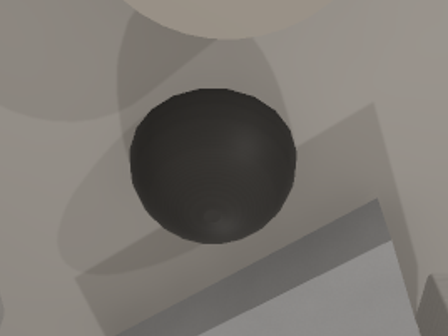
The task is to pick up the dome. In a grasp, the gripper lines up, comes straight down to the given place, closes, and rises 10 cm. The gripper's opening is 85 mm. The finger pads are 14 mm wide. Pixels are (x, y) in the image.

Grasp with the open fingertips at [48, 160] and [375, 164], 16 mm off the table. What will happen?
It slips out of the fingers as they lift.
